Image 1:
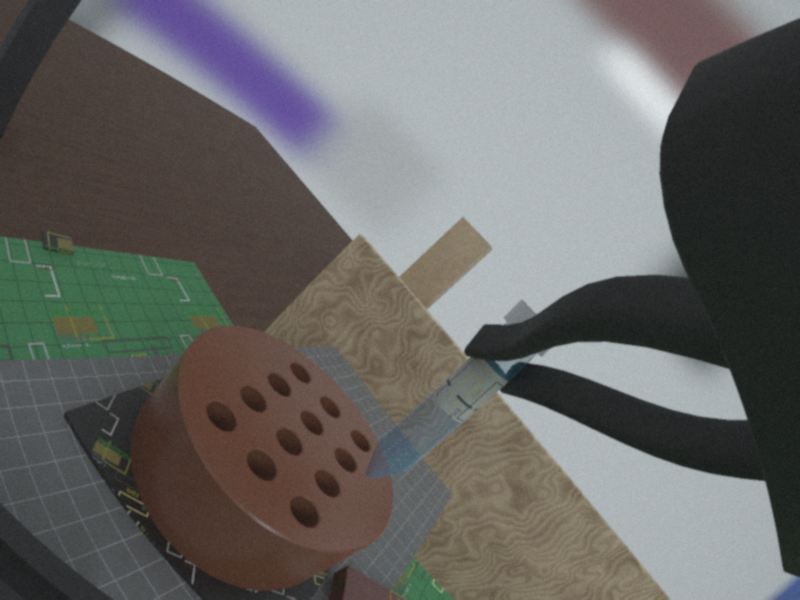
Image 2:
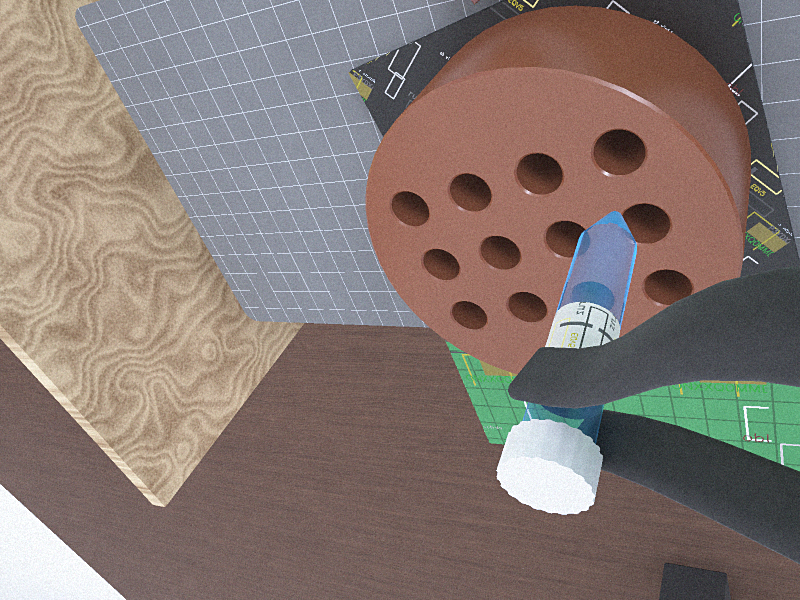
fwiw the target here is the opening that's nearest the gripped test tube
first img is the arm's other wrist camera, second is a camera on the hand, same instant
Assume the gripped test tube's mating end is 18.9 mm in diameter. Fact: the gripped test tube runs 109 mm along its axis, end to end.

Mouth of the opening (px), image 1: (305, 510)
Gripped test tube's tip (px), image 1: (368, 475)
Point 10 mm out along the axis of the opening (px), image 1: (316, 503)
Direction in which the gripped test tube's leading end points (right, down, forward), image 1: [-0.68, 0.71, 0.21]
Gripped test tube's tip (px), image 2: (615, 216)
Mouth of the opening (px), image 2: (618, 153)
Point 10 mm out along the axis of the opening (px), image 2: (614, 166)
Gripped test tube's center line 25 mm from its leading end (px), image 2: (602, 262)
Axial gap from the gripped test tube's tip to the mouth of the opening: 54 mm
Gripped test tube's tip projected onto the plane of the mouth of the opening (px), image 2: (639, 143)
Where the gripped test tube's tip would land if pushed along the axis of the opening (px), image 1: (301, 521)
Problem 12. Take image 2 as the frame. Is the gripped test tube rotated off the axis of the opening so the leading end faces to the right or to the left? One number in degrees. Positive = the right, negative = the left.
-2
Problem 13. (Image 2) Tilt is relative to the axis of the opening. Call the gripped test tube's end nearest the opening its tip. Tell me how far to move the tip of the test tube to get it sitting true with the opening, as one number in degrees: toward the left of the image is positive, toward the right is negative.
-2°
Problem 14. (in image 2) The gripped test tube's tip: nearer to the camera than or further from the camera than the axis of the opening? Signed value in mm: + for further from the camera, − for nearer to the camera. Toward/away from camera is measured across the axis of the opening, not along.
-7
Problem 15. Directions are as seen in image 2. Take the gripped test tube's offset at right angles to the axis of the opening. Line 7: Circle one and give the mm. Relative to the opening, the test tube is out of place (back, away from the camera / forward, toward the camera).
Forward, toward the camera, 7 mm
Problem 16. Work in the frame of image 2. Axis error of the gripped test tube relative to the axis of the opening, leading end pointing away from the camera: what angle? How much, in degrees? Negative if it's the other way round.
-2
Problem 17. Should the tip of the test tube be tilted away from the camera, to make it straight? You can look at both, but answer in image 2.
Yes
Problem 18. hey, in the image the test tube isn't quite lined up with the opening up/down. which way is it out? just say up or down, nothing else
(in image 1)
down
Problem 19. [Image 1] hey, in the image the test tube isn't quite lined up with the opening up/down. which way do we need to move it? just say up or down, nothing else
up
